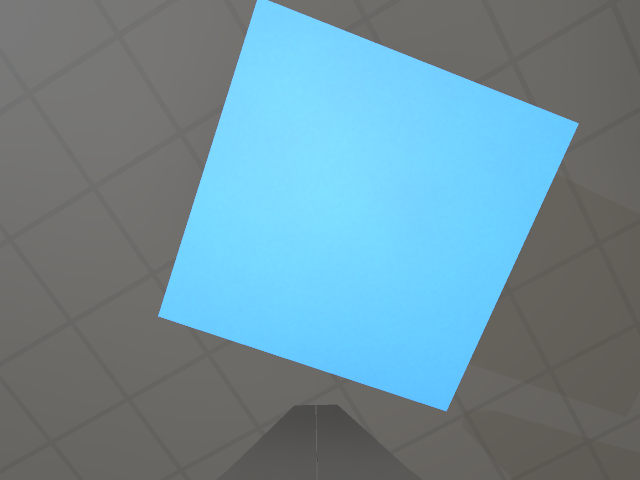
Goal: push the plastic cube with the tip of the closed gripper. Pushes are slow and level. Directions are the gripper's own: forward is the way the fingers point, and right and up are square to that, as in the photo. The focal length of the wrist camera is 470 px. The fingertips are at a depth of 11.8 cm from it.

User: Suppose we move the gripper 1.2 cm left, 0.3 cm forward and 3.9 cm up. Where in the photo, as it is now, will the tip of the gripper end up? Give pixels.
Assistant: [262, 263]

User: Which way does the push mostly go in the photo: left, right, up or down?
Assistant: up

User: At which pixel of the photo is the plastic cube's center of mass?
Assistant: [348, 202]

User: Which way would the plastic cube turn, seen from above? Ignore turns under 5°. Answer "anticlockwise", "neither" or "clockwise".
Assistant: clockwise

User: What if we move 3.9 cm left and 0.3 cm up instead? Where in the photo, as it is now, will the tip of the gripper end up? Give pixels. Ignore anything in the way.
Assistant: [160, 405]

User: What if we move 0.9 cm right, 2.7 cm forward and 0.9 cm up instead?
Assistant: [344, 329]

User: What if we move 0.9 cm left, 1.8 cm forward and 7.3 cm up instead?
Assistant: [276, 112]

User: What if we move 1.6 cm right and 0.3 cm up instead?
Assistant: [381, 402]

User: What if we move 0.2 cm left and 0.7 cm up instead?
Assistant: [307, 389]

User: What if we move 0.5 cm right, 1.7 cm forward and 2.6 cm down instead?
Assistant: [332, 451]

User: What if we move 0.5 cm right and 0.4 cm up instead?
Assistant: [337, 398]
